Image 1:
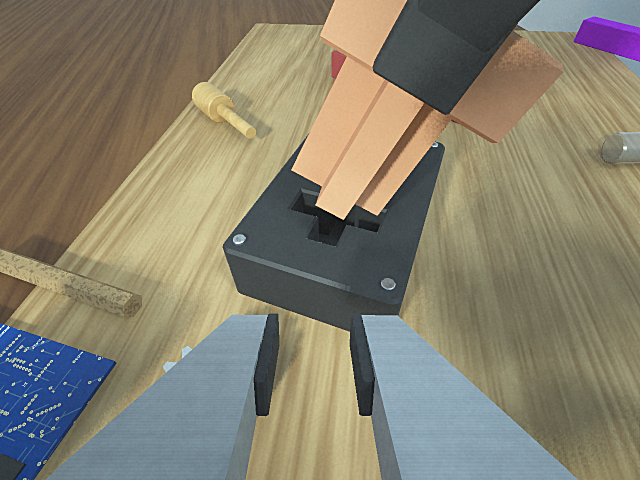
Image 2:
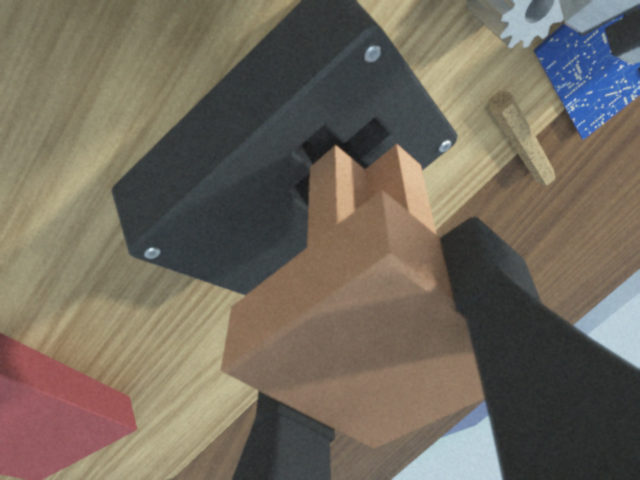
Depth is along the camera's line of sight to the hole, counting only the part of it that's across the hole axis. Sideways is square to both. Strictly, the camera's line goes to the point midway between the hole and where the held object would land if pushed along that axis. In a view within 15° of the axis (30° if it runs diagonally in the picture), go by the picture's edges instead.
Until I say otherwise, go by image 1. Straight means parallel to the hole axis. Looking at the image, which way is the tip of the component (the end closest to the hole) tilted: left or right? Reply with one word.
left
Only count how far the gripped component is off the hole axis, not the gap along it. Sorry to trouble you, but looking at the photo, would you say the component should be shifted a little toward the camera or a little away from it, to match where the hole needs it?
away
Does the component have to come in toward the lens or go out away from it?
out
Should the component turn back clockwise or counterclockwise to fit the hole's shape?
clockwise
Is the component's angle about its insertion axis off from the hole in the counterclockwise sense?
Yes.
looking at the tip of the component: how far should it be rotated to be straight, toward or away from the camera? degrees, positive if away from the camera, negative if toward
+5°
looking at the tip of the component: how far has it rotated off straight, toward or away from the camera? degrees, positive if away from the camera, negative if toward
-5°
